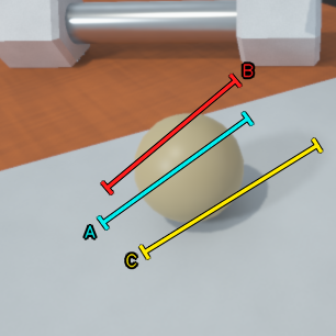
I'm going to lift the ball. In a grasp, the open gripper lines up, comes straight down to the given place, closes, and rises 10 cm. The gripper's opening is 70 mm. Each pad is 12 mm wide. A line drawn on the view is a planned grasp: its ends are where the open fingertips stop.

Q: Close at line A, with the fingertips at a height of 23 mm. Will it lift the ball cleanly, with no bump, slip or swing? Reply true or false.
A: true
